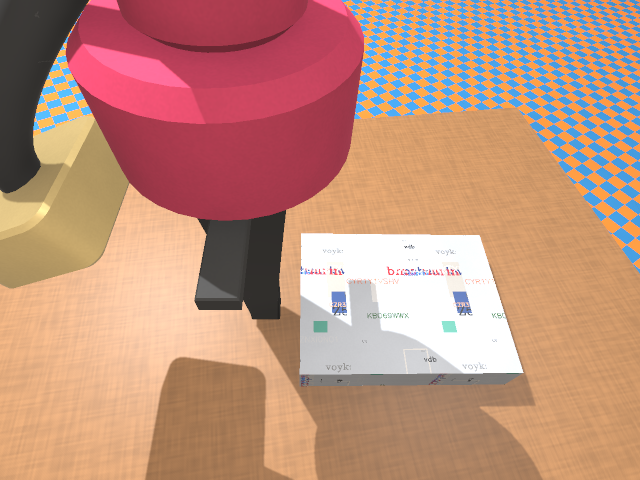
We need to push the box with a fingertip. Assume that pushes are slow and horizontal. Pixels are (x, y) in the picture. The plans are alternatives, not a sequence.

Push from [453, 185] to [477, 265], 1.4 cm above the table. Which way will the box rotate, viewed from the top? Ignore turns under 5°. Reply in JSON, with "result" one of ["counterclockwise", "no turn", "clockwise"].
{"result": "clockwise"}

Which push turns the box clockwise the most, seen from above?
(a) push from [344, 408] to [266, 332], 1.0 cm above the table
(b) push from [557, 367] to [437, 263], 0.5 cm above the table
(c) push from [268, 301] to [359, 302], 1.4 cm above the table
(a)

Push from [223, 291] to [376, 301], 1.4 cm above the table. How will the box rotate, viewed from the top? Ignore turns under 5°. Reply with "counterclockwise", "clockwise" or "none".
none

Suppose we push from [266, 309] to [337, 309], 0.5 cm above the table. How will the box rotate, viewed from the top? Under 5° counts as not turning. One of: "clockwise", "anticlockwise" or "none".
none

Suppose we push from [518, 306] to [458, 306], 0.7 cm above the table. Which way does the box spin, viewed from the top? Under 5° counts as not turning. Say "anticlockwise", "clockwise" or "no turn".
no turn

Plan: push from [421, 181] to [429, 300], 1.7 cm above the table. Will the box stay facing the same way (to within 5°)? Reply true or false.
false

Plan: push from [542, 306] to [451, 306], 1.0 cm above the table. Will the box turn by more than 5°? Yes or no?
No

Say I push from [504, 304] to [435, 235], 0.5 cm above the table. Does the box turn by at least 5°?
Yes

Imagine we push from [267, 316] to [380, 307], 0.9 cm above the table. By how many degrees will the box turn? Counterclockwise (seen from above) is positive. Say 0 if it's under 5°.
0

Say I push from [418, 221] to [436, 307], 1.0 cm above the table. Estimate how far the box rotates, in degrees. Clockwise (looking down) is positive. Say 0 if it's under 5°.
26
